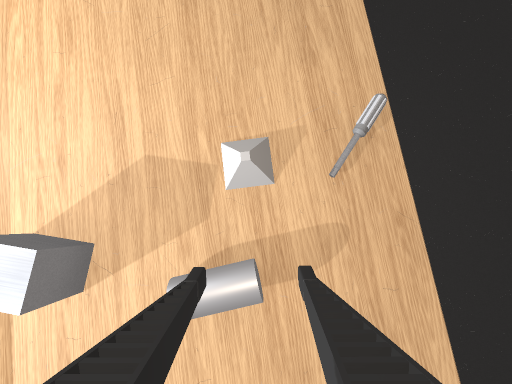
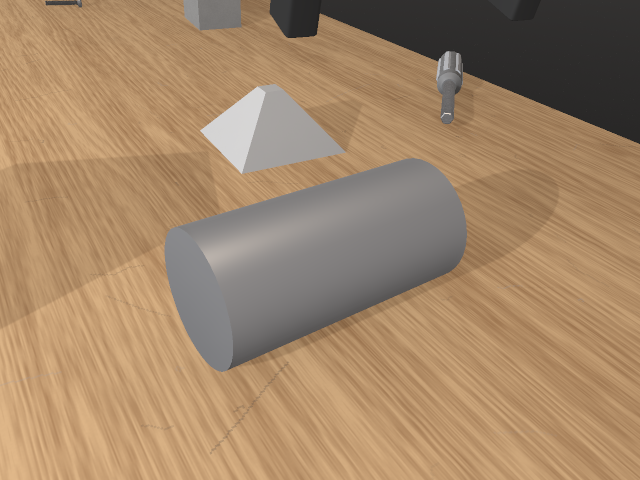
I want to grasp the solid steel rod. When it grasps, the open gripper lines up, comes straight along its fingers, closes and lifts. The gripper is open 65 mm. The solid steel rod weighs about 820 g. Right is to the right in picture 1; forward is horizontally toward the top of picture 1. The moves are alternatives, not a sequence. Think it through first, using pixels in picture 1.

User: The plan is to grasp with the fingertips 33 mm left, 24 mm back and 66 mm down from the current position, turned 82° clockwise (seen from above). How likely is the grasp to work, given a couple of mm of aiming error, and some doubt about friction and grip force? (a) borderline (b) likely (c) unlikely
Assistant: Open fingertips: (217, 252) and (227, 321)
Their height above the table: 15 mm
Way in: clear.
The fingers overlap it by 28 mm from their tips.
Width at the pads: 41 mm
Once gripped, the pads press on it head-on.
Weight: about 820 g
Center of mass: (217, 289)
The pads can hold that.
Answer: b

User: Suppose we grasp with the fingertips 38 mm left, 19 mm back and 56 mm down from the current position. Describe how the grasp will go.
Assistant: Open fingertips: (179, 283) and (248, 282)
Their height above the table: 26 mm
Way in: a finger hits the solid steel rod at (172, 300).
Answer: A finger hits the solid steel rod on the way in.

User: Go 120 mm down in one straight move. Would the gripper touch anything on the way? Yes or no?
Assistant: Path of the gripper's tip: (251, 275) to (257, 254)
Height above the table: 81 mm to -38 mm
After 49 mm, a finger hits the solid steel rod at (218, 272).
Answer: Yes

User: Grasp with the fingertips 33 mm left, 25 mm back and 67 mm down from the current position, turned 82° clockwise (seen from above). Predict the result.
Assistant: Open fingertips: (217, 254) and (226, 322)
Their height above the table: 15 mm
Way in: clear.
The fingers overlap it by 28 mm from their tips.
Width at the pads: 41 mm
Once gripped, the pads press on it head-on.
Weight: about 820 g
Center of mass: (217, 289)
The pads can hold that.
Answer: It's held firmly, and lifts cleanly.

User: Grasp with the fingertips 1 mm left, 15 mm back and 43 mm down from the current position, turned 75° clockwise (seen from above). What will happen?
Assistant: Open fingertips: (243, 246) and (263, 320)
Their height above the table: 38 mm
Way in: clear.
The fingers overlap it by 4 mm from their tips.
They meet a corner or a slope.
That's too steep for friction to hold.
Answer: It slips out of the fingers as they lift.

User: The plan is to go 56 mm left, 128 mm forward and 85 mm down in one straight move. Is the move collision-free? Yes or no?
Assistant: Path of the gripper's tip: (251, 275) to (207, 143)
Height above the table: 81 mm to -4 mm
After 114 mm, a finger hits the pyramid at (250, 163).
Answer: No

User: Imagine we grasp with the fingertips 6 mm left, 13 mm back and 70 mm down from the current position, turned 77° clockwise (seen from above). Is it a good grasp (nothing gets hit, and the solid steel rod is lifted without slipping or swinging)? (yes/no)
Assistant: Open fingertips: (242, 241) and (257, 307)
Their height above the table: 11 mm
Way in: clear.
The fingers overlap it by 32 mm from their tips.
Width at the pads: 40 mm
Once gripped, the pads press on it head-on.
Weight: about 820 g
Center of mass: (217, 289)
That's more twist than the pads can resist.
Answer: no

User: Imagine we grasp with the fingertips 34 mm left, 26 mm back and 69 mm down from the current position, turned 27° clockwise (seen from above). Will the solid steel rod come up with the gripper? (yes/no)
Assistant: Open fingertips: (191, 272) and (250, 302)
Their height above the table: 13 mm
Way in: a finger hits the solid steel rod at (174, 292).
Answer: no
